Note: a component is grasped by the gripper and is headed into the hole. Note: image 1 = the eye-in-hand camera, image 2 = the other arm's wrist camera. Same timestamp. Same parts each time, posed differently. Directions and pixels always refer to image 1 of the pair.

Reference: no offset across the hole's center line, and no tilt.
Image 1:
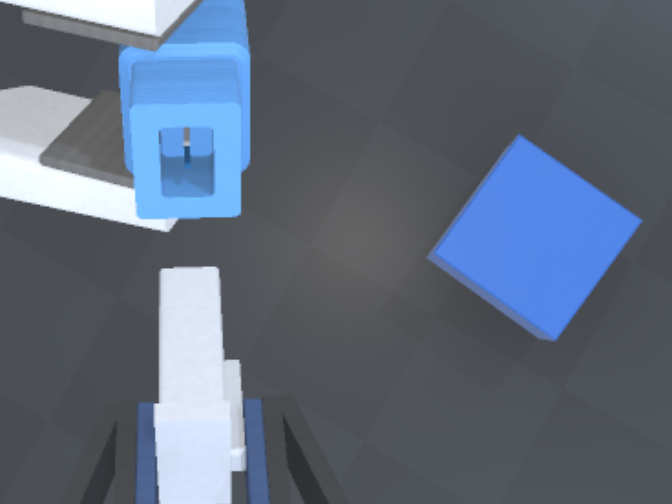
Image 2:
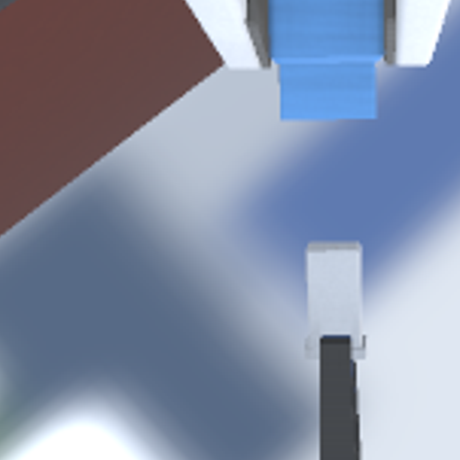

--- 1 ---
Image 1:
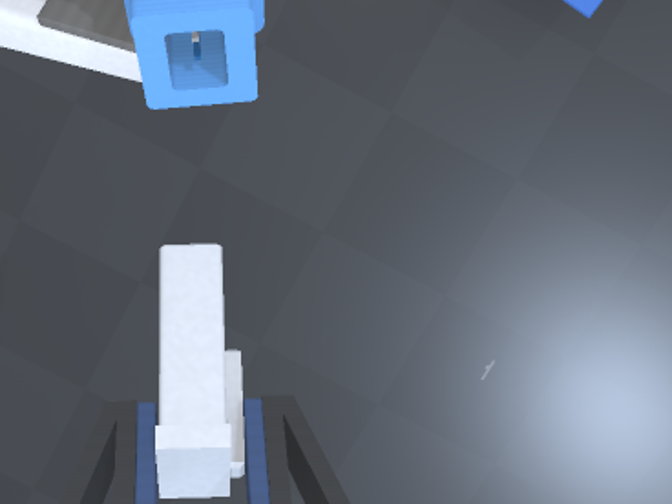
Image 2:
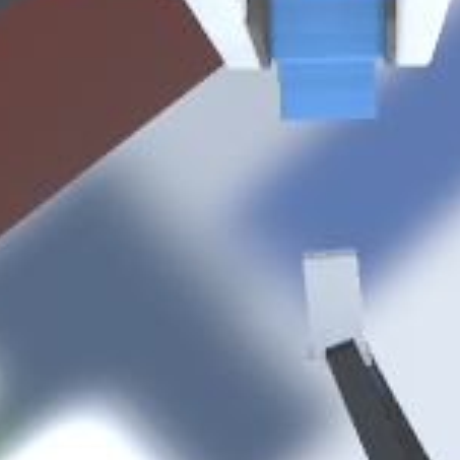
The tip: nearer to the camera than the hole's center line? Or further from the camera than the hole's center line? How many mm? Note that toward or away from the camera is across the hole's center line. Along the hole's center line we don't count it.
1 mm further
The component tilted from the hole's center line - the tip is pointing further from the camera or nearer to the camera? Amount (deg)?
4° further
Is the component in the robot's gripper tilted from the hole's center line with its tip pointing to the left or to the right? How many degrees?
2° right
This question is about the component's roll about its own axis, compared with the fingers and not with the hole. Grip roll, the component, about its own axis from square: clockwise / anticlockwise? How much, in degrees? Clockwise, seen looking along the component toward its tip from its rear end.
0°
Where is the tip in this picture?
(191, 269)
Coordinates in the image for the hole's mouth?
(197, 61)
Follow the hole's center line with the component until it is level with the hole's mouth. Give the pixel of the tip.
(180, 66)
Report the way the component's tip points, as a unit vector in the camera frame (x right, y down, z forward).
[-0.04, -0.82, 0.57]

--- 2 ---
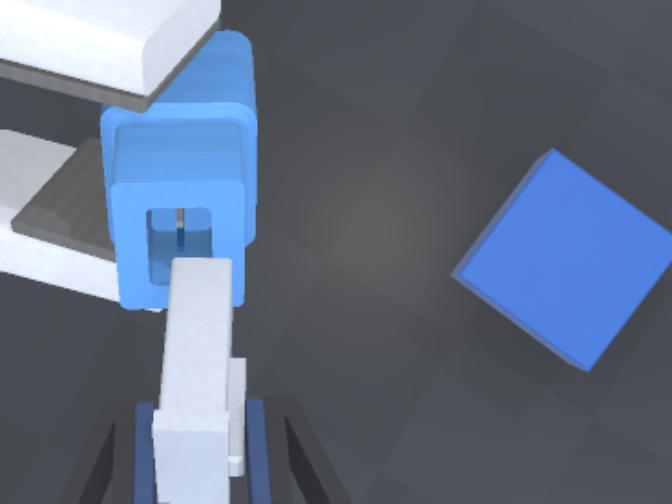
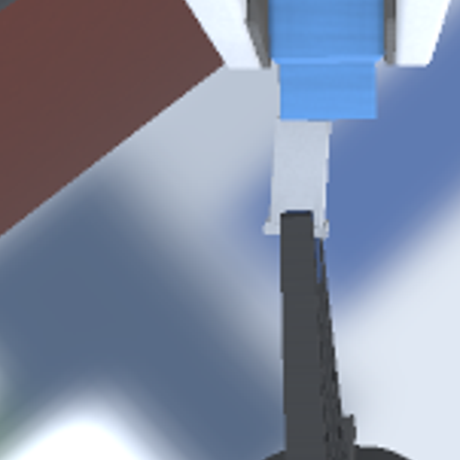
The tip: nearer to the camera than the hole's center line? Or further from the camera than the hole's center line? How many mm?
5 mm further
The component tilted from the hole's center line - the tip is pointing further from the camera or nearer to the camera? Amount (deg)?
5° nearer
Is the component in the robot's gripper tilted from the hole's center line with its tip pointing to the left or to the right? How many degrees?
3° right
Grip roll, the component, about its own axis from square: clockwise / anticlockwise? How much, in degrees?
0°
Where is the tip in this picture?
(203, 288)
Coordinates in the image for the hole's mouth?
(180, 247)
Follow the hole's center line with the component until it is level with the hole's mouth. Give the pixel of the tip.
(203, 284)
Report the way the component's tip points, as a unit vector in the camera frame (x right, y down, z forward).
[0.01, -0.70, 0.72]
